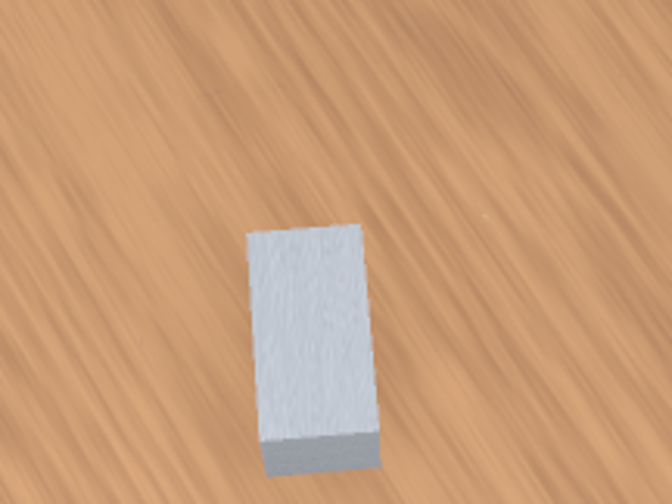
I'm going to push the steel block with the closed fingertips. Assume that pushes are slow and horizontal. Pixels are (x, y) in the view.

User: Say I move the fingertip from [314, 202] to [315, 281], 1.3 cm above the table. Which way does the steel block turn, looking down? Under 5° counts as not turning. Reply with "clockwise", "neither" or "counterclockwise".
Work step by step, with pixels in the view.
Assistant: In the view, it goes mostly down.
The center of mass is at [313, 350]. Projected to the push's height, it's at [314, 356].
The push's line passes through the center of mass.
Pushing down, through the center of mass, slides it with almost no turn.
Answer: neither
